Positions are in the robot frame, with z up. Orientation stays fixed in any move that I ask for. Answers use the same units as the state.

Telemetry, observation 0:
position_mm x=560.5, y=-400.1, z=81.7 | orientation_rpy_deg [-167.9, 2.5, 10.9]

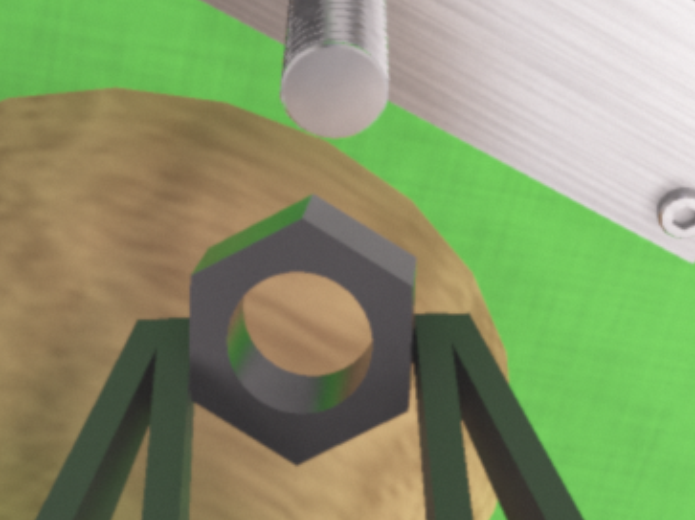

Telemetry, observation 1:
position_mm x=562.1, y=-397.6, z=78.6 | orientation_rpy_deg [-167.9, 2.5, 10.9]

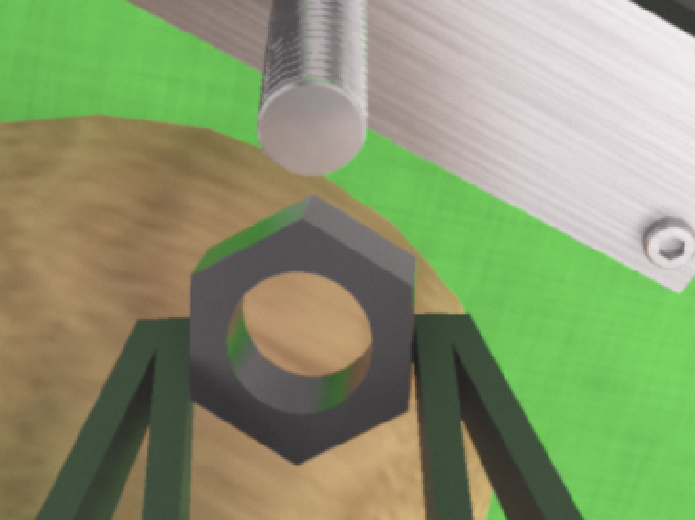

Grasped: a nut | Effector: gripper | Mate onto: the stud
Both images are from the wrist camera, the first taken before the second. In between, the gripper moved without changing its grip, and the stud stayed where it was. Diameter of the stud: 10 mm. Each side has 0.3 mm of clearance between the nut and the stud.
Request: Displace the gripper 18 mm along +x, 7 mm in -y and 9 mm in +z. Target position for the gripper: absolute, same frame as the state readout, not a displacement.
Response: x=580.1, y=-404.6, z=87.6
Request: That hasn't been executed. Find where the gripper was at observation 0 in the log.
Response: x=560.5, y=-400.1, z=81.7
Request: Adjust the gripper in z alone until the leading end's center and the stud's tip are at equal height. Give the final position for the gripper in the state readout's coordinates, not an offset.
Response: x=562.1, y=-397.6, z=57.4
